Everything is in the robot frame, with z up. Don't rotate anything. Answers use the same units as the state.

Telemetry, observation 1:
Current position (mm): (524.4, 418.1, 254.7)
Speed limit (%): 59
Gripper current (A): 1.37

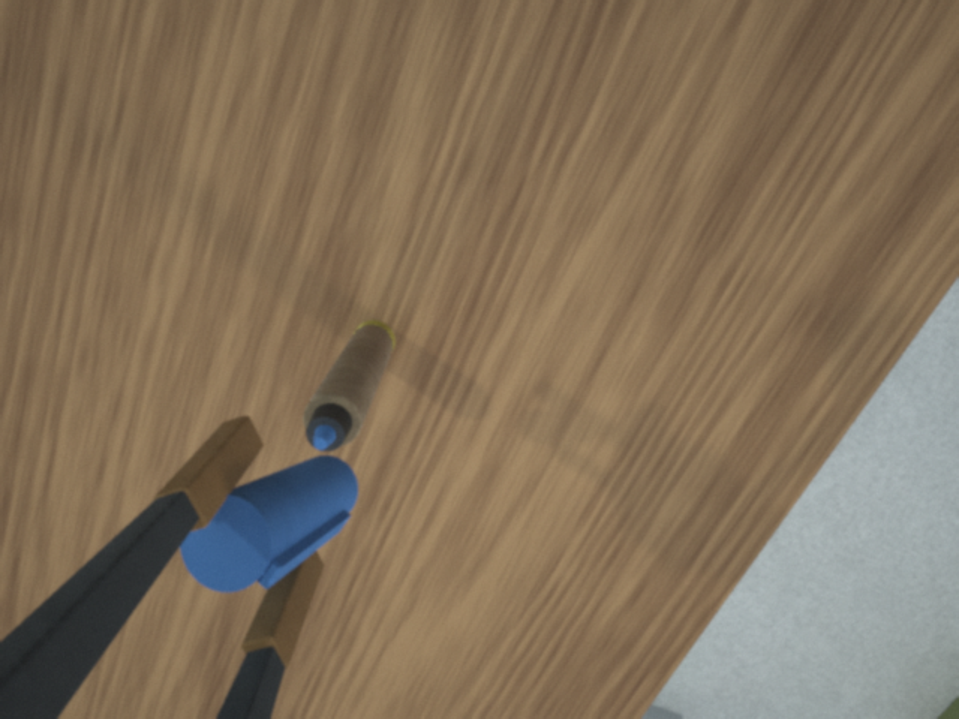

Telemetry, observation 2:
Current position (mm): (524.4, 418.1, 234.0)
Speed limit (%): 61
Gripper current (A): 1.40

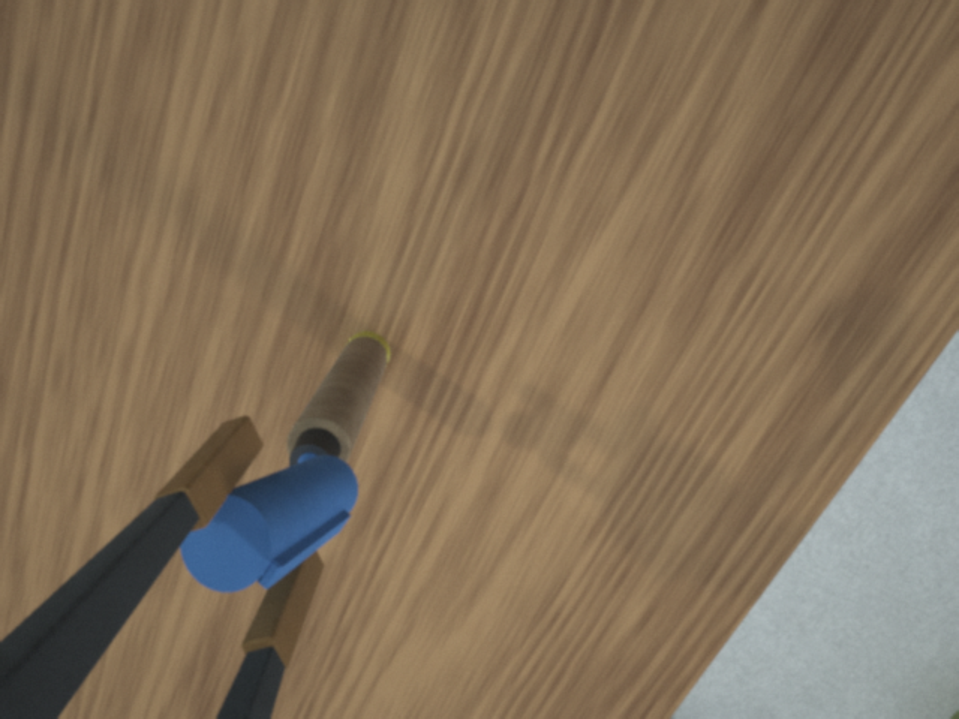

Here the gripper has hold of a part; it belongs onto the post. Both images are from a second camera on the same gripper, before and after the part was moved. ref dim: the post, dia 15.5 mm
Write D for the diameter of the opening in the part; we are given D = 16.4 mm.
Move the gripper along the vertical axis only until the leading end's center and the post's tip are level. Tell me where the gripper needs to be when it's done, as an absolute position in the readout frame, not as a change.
(524.4, 418.1, 221.3)
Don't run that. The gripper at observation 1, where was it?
(524.4, 418.1, 254.7)
